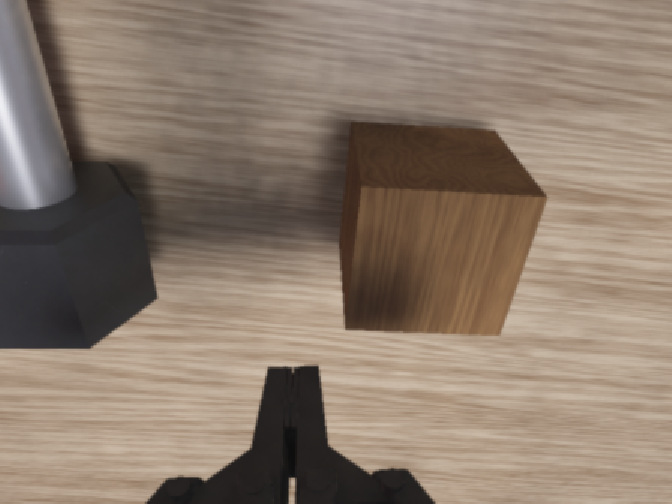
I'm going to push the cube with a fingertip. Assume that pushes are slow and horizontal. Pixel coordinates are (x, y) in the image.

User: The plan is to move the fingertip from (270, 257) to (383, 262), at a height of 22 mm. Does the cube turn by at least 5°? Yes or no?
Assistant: Yes

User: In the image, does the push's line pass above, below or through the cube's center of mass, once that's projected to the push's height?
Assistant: Below it

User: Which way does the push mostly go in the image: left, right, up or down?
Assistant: right
